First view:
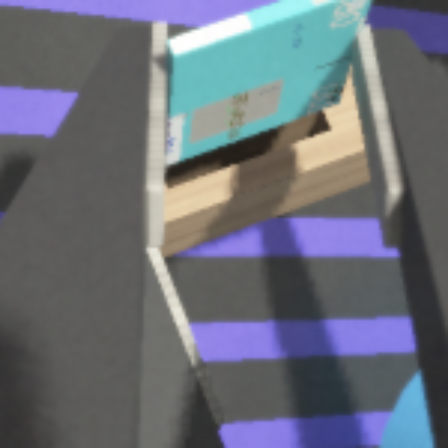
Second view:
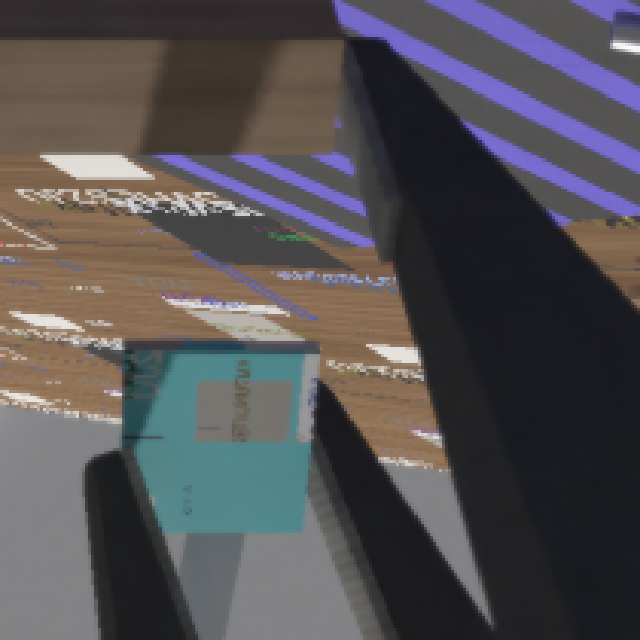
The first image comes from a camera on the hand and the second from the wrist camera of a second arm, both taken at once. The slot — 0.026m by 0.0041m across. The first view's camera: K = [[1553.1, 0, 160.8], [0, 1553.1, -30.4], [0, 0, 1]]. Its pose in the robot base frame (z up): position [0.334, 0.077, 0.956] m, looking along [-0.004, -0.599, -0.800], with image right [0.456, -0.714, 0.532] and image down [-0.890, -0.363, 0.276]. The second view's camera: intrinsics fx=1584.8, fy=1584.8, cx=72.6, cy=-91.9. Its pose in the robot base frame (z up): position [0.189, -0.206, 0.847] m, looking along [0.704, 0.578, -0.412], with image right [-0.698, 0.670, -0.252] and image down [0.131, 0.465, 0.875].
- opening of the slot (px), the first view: (245, 146)
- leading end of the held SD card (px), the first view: (250, 128)
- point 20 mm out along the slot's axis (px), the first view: (256, 89)
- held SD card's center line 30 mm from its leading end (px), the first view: (270, 20)
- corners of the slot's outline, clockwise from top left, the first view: (157, 164), (320, 105), (332, 129), (167, 189)
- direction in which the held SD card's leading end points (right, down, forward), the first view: [-0.03, 0.48, 0.87]
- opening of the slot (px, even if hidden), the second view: (186, 122)
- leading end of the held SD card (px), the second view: (221, 345)
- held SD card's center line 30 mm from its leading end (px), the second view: (210, 517)
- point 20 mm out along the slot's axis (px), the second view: (180, 254)
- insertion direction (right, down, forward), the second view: [0.00, -0.88, -0.47]
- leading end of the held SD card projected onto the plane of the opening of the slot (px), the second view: (231, 162)
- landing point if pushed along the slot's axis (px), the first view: (235, 204)
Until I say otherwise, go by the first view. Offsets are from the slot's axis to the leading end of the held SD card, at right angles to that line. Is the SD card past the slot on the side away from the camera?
No
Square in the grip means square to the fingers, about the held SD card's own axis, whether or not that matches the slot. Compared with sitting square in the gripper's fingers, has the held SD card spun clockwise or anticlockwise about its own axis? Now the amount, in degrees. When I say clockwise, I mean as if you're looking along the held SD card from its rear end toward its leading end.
anticlockwise, 22°
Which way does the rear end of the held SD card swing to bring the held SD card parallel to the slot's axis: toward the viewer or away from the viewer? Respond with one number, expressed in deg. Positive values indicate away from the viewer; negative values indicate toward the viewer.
0
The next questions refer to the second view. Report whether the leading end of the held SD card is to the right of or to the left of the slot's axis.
right
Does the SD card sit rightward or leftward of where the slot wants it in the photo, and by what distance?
Rightward, 6 mm
